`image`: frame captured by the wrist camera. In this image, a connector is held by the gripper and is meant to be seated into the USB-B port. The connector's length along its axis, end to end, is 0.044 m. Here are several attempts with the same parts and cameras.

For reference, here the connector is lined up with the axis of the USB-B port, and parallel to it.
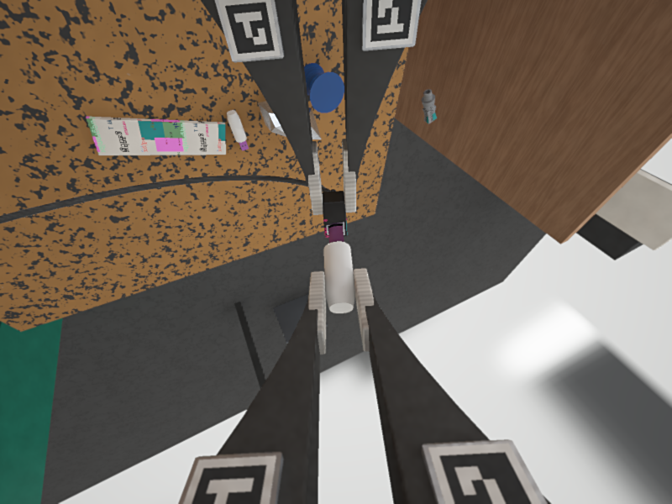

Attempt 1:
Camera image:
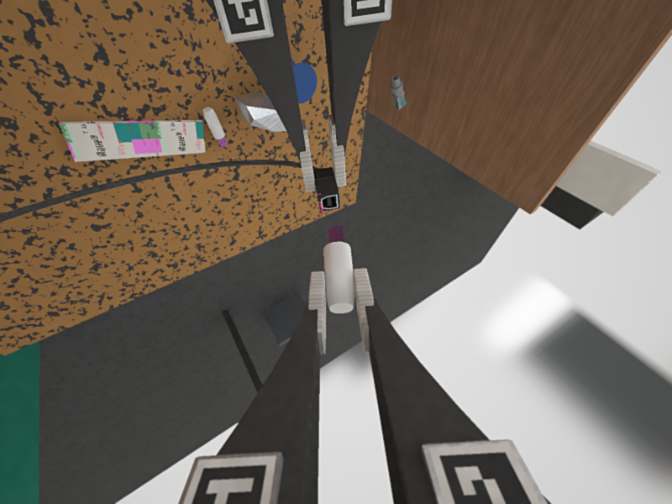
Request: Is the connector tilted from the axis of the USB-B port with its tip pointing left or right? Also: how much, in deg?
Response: Right, 7 degrees
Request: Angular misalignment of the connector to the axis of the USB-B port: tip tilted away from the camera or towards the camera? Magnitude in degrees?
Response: Away, 1 degree
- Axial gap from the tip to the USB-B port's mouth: 19.9 mm
